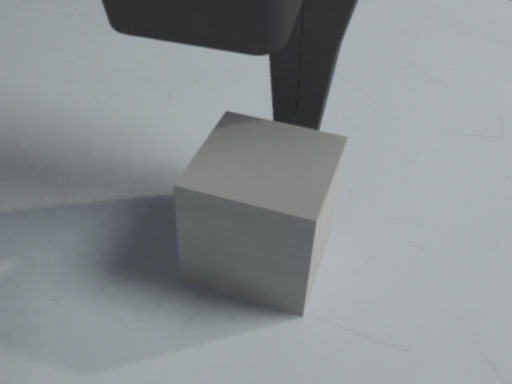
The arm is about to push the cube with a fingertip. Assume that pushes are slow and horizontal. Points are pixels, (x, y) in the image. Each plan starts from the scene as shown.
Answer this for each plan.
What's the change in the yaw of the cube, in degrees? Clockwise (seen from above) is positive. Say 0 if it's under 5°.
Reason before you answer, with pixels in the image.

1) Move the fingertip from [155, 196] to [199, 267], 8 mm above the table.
Center of mass: [263, 210]
Looking along the push, its line passes 25 mm right of the center of mass.
Pushing on the right turns it counterclockwise.
Answer: -29

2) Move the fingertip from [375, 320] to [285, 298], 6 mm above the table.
Center of mass: [263, 210]
Looking along the push, its line passes 22 mm left of the center of mass.
Pushing on the left turns it clockwise.
Answer: 21

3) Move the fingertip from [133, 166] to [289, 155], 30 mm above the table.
Center of mass: [263, 210]
Looking along the push, its line passes 18 mm left of the center of mass.
Pushing on the left turns it clockwise.
Answer: 45

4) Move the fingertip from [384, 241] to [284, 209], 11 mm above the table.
Center of mass: [263, 210]
Looking along the push, its line passes 15 mm right of the center of mass.
Pushing on the right turns it counterclockwise.
Answer: -31

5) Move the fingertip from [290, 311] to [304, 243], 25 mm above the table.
Center of mass: [263, 210]
Looking along the push, its line passes 16 mm right of the center of mass.
Pushing on the right turns it counterclockwise.
Answer: -11

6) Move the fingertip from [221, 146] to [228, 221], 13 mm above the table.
Center of mass: [263, 210]
Looking along the push, its line passes 11 mm right of the center of mass.
Pushing on the right turns it counterclockwise.
Answer: -21
